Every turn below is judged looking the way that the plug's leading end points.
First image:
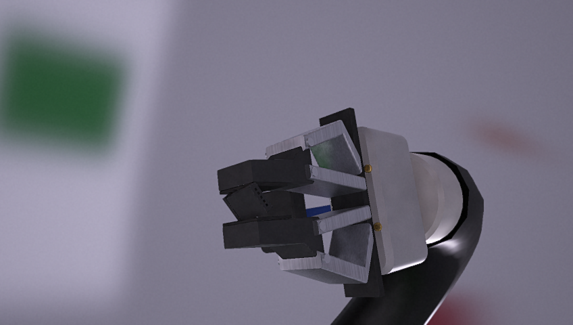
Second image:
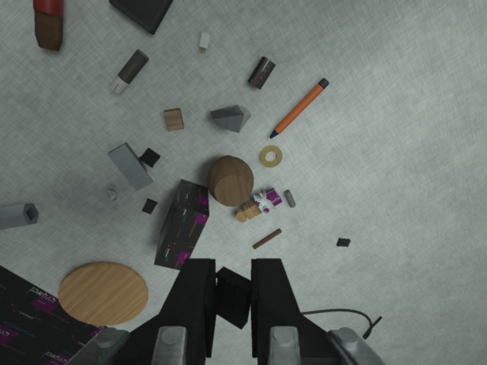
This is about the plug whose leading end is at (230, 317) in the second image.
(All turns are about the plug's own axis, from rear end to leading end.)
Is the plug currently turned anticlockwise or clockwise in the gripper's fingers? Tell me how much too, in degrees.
clockwise, 31.6°

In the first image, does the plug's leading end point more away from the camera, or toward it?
toward
